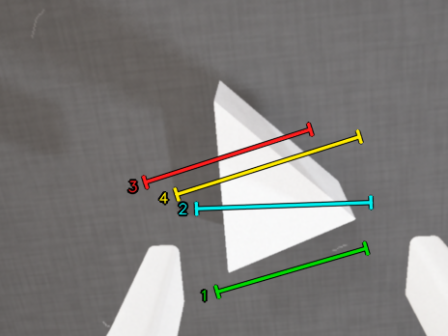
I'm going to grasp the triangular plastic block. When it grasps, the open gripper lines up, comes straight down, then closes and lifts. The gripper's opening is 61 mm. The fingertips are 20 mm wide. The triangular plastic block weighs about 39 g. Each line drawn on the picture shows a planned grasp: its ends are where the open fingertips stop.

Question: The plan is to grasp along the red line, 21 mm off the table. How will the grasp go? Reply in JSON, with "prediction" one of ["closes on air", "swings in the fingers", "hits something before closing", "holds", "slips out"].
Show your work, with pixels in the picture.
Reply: Open fingertips: [145, 182] and [310, 129]
Way in: clear.
The fingers overlap it by 9 mm from their tips.
Width at the pads: 23 mm
Once gripped, the pads press on it about 25° from head-on.
Weight: about 39 g
Center of mass: [265, 182], 16 mm horizontally from the middle of where it's gripped
The pads can hold that.
Answer: {"prediction": "holds"}
